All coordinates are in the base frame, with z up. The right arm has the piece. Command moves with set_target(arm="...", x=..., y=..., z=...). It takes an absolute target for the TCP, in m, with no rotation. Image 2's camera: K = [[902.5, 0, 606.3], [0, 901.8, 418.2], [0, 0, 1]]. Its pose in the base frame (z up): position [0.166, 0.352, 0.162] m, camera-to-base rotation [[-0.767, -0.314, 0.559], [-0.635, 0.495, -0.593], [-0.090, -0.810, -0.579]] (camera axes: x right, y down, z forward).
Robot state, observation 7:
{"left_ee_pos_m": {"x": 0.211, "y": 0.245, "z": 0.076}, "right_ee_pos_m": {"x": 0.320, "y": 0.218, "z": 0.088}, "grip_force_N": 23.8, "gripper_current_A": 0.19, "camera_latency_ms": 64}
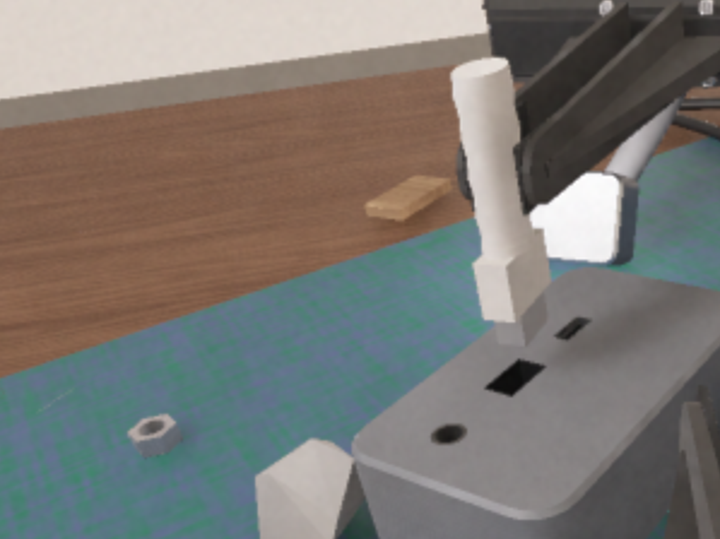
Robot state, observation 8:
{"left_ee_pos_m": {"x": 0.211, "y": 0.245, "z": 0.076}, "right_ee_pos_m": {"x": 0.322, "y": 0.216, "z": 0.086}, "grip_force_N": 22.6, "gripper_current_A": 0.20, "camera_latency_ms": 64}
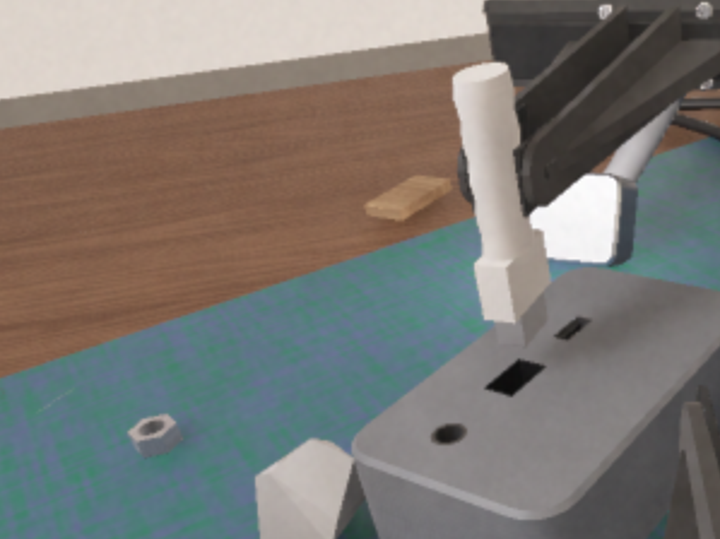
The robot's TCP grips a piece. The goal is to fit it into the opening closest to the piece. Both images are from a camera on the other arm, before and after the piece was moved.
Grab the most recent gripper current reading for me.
0.20 A
